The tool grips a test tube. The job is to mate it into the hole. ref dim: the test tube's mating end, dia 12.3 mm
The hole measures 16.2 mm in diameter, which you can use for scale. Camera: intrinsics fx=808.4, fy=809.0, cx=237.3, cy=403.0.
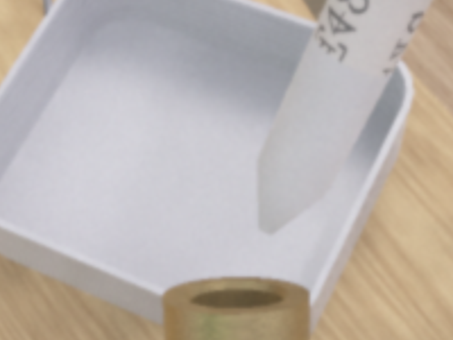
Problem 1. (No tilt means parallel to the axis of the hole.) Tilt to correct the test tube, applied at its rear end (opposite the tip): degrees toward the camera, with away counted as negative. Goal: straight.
-26°

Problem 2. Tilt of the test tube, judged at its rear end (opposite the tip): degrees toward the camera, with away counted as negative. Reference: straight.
26°

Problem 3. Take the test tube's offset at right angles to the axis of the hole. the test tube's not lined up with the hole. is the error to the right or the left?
to the right

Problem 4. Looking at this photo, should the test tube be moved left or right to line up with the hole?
It should be moved left.

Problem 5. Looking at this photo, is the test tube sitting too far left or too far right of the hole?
It's sitting too far right.

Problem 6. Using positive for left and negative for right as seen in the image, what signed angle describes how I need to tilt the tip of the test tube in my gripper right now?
-22°
